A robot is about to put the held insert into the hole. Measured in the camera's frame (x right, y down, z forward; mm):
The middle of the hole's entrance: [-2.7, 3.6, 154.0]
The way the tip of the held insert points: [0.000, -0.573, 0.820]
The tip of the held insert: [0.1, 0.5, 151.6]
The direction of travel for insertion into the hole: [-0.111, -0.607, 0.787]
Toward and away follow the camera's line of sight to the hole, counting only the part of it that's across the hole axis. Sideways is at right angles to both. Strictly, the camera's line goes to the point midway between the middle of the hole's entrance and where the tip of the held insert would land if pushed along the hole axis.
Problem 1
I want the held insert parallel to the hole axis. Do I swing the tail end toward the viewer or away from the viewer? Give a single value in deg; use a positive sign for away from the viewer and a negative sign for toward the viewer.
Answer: 3
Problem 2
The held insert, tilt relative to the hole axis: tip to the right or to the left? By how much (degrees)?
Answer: right, 6 degrees
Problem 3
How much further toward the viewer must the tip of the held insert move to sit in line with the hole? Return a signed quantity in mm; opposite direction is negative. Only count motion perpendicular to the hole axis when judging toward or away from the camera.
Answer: -3.5
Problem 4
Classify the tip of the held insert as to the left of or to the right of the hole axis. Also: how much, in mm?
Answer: right, 3.2 mm
